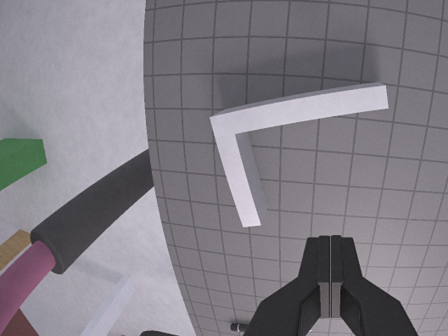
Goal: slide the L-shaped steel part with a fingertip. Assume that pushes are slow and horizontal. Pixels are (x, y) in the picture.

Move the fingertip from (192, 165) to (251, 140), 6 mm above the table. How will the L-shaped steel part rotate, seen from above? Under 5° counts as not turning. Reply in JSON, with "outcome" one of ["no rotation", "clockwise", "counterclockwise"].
{"outcome": "no rotation"}
